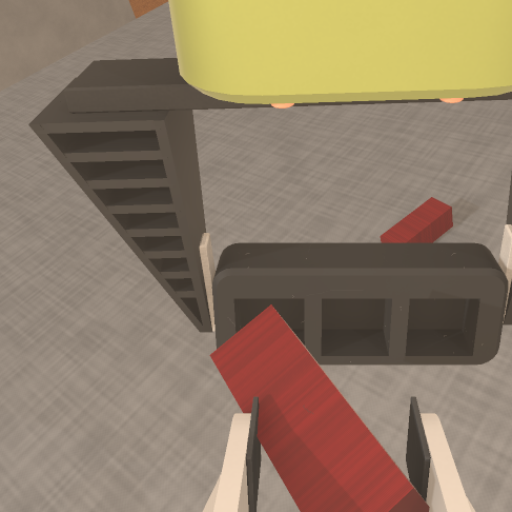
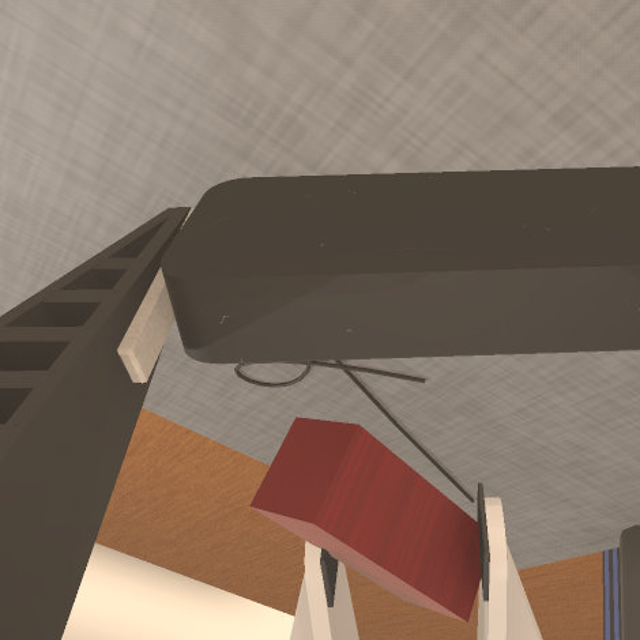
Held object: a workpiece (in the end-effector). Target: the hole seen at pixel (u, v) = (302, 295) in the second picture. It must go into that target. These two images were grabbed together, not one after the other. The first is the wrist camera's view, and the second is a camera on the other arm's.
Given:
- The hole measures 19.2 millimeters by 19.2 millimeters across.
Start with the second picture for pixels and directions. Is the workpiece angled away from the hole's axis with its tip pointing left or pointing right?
left

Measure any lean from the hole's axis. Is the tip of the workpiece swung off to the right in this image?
No.

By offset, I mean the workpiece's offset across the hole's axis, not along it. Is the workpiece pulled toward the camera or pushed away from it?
pulled

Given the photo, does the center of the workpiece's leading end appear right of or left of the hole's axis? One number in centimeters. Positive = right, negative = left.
-0.44

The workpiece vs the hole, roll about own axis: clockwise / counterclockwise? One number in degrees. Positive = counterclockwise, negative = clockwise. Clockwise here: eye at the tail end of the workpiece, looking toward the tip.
29

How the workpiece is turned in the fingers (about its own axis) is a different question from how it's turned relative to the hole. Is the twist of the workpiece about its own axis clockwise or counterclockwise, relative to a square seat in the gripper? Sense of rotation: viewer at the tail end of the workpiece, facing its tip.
counterclockwise

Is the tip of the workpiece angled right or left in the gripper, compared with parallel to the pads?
left

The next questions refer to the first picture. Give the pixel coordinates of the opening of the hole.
(270, 328)

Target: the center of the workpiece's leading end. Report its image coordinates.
(257, 347)

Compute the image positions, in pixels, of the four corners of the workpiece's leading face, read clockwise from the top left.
(209, 355), (271, 304), (301, 341), (245, 388)

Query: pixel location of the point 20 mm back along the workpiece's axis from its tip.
(301, 412)

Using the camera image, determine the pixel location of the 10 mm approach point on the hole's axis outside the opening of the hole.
(267, 350)

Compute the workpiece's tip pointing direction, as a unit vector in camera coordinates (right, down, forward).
[-0.51, -0.45, 0.74]

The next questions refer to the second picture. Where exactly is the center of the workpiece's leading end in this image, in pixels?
(304, 465)

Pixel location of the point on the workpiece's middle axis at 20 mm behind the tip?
(371, 513)

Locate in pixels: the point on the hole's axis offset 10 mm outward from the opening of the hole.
(309, 341)

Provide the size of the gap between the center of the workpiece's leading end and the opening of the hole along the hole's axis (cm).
2.63

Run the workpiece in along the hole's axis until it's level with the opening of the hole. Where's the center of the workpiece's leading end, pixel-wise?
(282, 346)

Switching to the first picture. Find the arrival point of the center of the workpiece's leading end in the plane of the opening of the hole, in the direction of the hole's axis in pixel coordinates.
(265, 286)
